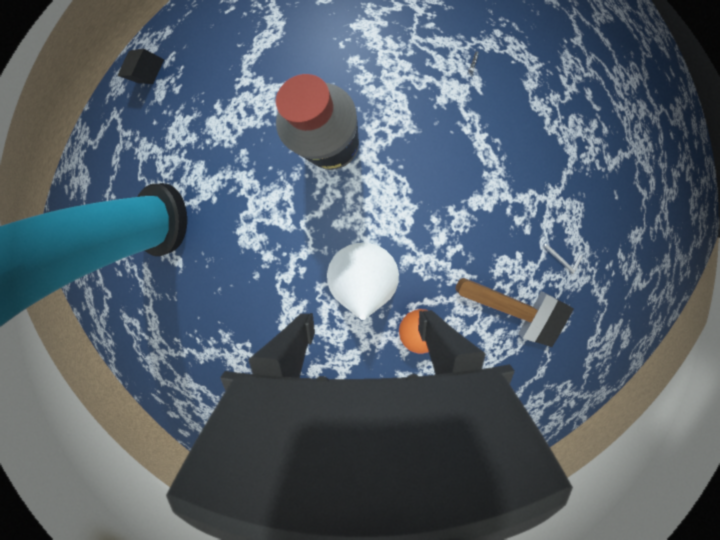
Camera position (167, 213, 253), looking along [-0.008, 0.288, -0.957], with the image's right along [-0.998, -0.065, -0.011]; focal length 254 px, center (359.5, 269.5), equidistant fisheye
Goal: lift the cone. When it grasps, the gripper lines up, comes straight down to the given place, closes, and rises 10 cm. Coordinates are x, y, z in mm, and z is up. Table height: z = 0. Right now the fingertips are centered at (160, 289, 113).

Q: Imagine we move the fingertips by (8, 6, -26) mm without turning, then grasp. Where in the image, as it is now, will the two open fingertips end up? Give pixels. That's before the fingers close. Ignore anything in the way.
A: (309, 311) and (399, 309)

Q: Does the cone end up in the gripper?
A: Yes.

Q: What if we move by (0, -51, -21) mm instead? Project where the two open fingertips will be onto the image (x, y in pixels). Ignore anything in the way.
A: (321, 237) and (422, 234)

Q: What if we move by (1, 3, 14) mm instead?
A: (308, 338) and (420, 335)

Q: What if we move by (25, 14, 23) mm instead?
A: (266, 357) and (378, 359)

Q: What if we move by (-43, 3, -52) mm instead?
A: (376, 299) and (453, 296)

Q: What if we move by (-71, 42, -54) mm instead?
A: (404, 339) and (471, 334)

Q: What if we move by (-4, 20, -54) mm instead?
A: (329, 313) and (406, 311)

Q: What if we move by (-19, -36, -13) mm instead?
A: (347, 264) and (450, 262)

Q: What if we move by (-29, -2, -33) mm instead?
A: (360, 302) and (446, 299)
